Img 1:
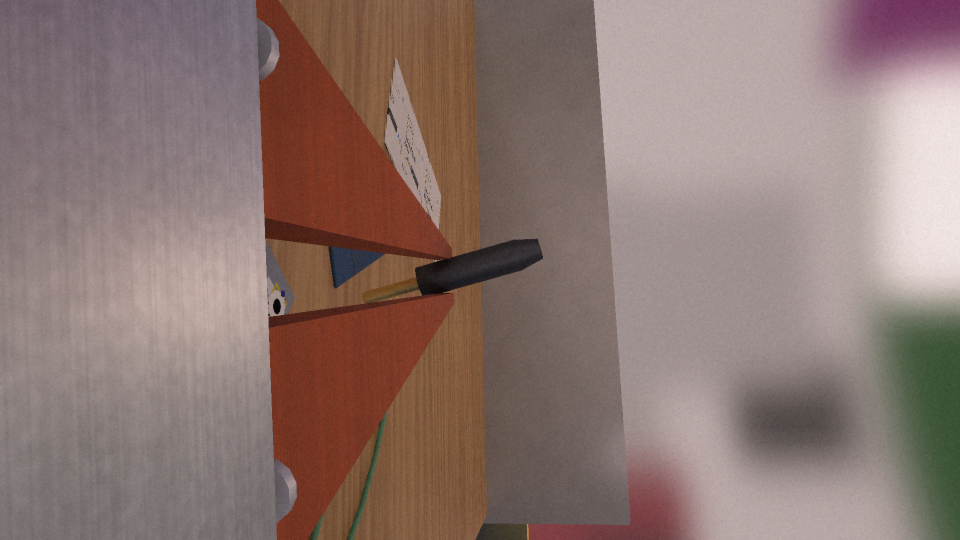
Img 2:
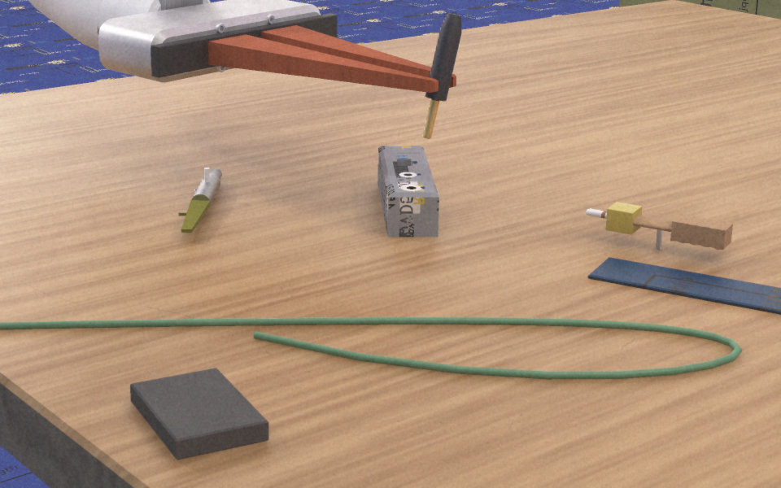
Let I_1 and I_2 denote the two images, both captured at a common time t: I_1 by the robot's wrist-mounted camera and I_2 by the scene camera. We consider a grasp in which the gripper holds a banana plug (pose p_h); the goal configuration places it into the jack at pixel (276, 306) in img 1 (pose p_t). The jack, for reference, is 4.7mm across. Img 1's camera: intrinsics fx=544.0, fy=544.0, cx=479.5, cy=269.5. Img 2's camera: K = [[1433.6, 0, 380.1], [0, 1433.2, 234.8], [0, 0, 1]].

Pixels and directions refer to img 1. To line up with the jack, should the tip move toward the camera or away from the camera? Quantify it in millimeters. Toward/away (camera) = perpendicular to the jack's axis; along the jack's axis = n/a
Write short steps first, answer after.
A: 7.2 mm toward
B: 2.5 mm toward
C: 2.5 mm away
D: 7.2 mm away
Img 1: tip at [364, 298], jack at [276, 306]
Img 2: tip at [426, 138], jack at [411, 187]
Let g be the gap along the axis, d the offset away from img 1's camera, and s the offset downward in img 1
s ≈ -1.2 mm
In img 1 it looks 25.1 mm out along the axis: 0.88 g + 0.47 d = 25.1
In img 2 it looks 6.2 mm across the axis (right is positive): 0.75 d - 0.66 s = 6.2
Solving: g = 24.7 mm, d = 7.2 mm
Final answer: A
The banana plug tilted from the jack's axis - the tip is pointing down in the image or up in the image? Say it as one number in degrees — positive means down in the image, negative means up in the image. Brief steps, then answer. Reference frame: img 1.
Tip at [364, 298]
50 mm back along its center line: [521, 253]
If it were straight, that would be at [527, 291]
The difference has a component of 38.2 px up in the image
At about 3.35 px/mm, that's 38.2 / 3.35 = 11.4 mm
Its rear end leans asin(11.4 / 50) = 13° that way, so its tip points down in the image
Final answer: +13
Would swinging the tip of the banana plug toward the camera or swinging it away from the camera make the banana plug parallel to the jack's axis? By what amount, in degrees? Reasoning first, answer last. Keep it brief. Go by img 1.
If it were straight, the banana plug would be seen about 71° from end-on
It's seen about 75° from end-on
Its rear end leans 75 - 71 = 4° away from the camera, so its tip points toward the camera
Final answer: away, 4°
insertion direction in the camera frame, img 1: [-0.99, 0.05, 0.13]
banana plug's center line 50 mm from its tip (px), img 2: [451, 27]
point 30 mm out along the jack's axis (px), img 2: [412, 123]
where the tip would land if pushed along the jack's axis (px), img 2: [425, 190]
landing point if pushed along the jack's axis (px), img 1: [288, 301]
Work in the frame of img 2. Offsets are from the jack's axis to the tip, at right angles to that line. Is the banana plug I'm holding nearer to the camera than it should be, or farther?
It's nearer than it should be.
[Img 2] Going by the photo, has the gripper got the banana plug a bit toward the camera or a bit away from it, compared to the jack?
A bit toward the camera, 3.8 mm.
